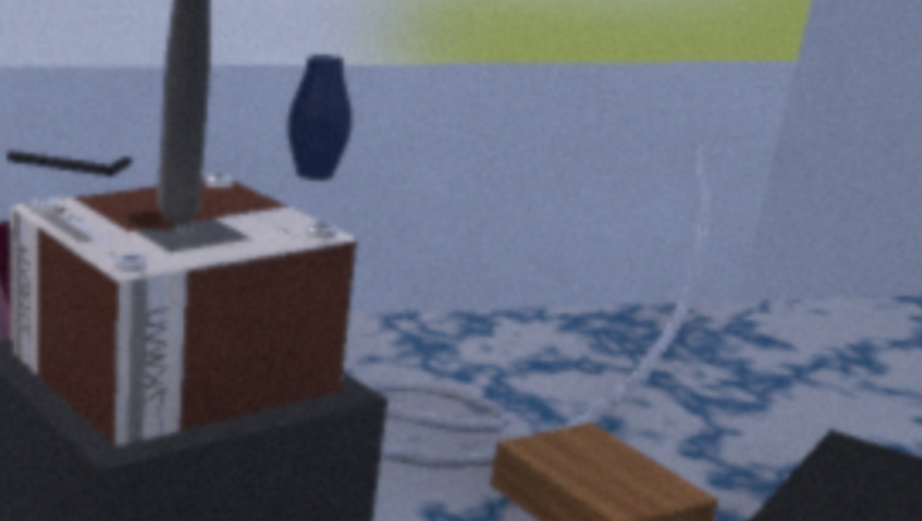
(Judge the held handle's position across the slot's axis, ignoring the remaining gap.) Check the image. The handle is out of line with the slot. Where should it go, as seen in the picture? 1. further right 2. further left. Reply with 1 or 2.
2

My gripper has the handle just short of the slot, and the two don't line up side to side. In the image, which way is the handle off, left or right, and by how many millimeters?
Right, 5.4 mm
